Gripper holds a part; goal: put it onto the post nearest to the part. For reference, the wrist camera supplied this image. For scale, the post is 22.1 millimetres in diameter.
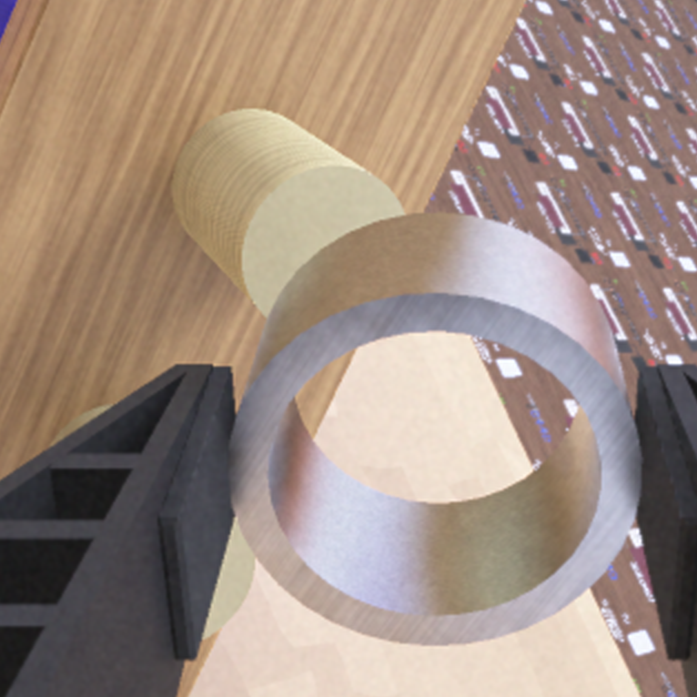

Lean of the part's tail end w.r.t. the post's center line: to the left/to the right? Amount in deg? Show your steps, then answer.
Leading end at (437, 380)
20 mm back along its center line: (435, 476)
If it were straight, that would be at (524, 459)
The difference has a component of 82.3 px to the left
At about 9.27 px/mm, that's 82.3 / 9.27 = 8.9 mm
Its tail end leans asin(8.9 / 20) = 26° that way, so its leading end points to the right
So: Left, 26°
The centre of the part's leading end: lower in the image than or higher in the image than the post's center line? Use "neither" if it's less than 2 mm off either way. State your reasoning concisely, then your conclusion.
Leading end at (437, 380), post at (328, 252)
Gap along the axis ≈ 23.6 mm
Pushed straight on, it lands at (357, 308)
Its miss has a component of 60.7 px toward the bottom of the picture
Scale that way ≈ 7.46 px/mm
Offset = 60.7 / 7.46 = 8.1 mm
So: Lower
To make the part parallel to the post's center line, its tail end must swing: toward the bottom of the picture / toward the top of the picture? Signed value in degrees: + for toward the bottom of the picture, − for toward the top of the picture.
-2
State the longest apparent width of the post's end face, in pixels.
178 px
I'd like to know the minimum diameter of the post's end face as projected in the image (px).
157 px
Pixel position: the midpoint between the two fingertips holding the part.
(435, 428)
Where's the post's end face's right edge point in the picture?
(409, 239)
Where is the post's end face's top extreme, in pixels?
(324, 166)
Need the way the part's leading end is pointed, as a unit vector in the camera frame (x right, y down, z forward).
[0.00, -0.44, 0.90]
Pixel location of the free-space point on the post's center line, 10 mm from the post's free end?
(359, 278)
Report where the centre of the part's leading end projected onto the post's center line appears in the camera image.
(407, 319)
